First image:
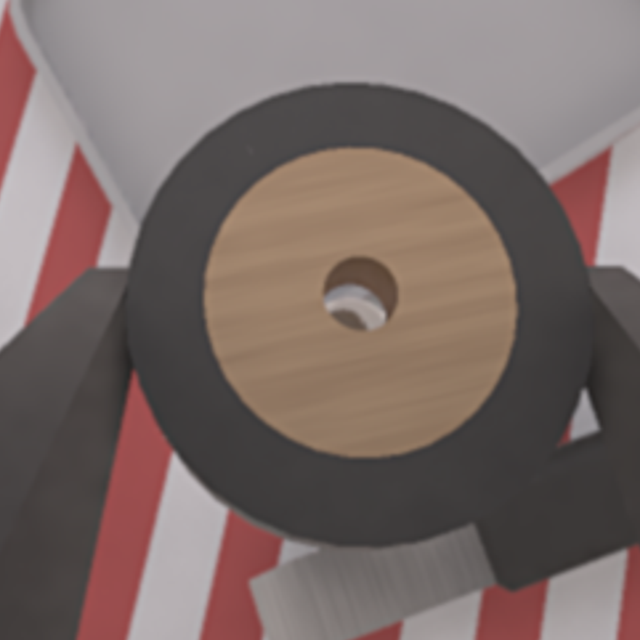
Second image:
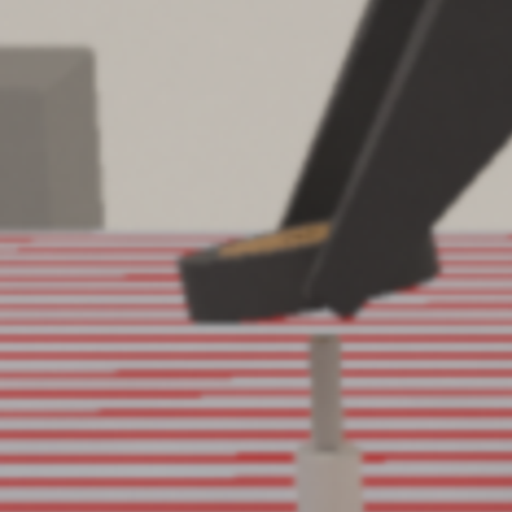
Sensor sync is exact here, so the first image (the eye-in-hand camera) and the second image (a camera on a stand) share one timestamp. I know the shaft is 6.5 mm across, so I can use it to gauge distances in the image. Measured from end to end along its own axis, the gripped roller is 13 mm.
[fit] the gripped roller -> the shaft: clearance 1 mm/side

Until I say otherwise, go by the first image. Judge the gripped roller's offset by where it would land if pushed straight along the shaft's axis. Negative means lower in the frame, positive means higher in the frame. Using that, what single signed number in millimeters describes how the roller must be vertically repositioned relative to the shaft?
-1.3 mm
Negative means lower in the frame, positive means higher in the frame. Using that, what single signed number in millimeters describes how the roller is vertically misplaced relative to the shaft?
+1.3 mm
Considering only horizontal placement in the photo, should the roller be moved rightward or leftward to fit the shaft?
It should be moved leftward.
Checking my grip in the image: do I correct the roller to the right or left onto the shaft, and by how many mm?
Left, 1.3 mm
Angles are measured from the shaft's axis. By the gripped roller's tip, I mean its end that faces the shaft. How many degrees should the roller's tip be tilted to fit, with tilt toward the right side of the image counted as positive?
7°
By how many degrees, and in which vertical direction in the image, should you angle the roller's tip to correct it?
9° up
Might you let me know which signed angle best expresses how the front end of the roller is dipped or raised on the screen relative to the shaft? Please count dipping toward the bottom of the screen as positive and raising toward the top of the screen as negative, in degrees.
+9°
